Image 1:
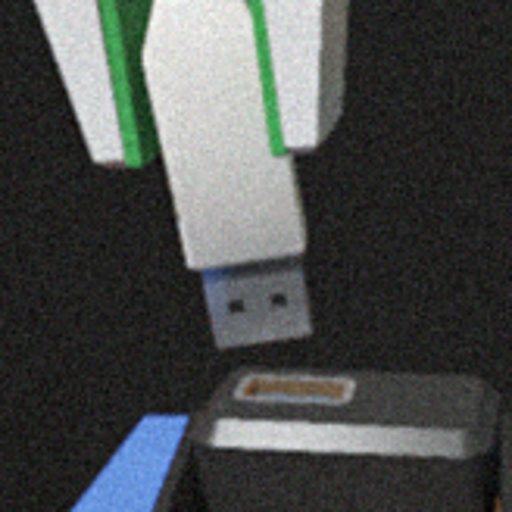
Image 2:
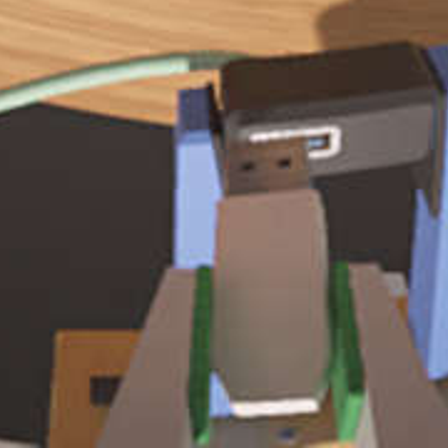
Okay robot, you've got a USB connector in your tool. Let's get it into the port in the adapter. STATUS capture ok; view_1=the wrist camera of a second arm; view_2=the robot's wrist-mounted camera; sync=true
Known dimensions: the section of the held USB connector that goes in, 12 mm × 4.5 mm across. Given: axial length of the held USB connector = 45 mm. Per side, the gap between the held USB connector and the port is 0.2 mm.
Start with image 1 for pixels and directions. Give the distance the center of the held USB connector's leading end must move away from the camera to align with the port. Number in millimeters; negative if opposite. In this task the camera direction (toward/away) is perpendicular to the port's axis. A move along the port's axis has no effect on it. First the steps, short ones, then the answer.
Image 1: leading end at [265, 333], port at [295, 389]
Image 2: leading end at [268, 144], port at [294, 145]
Let g be the gap along the axis, d the offset away from image 1's camera, and s the offset to the right in image 1
s ≈ -3.4 mm
In image 1 it looks 7.2 mm out along the axis: 0.9 g + 0.44 d = 7.2
In image 2 it looks -0.9 mm out along the axis: 0.73 g - 0.68 d - 0.05 s = -0.9
Solving: g = 4.7 mm, d = 6.7 mm
Answer: -6.7

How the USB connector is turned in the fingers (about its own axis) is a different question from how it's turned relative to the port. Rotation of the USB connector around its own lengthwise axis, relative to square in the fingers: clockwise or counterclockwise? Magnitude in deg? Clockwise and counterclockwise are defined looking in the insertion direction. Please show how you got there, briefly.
Across its leading end, its midline runs from [218, 340] to [312, 326]
Square in the fingers, that would run from [220, 336] to [311, 330]
So it's rolled about 11° counterclockwise
Answer: Counterclockwise, 11 deg

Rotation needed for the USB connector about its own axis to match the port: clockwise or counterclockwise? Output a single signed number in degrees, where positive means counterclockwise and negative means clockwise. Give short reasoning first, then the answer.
Across its leading end, its midline runs from [218, 340] to [312, 326]
Matched to the port, that would run from [219, 336] to [311, 330]
So it's rolled about 11° counterclockwise
Answer: -11

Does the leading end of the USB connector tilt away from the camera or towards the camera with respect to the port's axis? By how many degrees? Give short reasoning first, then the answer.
If it were straight, the USB connector would be seen about 66° from end-on
It's seen about 61° from end-on
Its rear end leans 66 - 61 = 5° towards the camera, so its leading end points away from the camera
Answer: Away, 5 deg
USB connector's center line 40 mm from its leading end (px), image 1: [206, 35]
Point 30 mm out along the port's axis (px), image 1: [286, 157]
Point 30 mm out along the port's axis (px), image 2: [328, 284]
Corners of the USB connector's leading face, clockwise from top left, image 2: [226, 140], [305, 131], [309, 147], [232, 156]
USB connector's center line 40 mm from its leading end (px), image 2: [273, 372]
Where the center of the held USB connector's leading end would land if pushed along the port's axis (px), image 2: [264, 125]
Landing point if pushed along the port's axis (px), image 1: [267, 367]

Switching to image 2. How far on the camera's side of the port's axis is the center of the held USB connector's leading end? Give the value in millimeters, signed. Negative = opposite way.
6.4

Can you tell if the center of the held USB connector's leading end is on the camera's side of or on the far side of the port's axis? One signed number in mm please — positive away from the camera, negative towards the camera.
-6.4

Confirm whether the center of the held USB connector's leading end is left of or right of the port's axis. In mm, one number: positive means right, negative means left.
-4.0
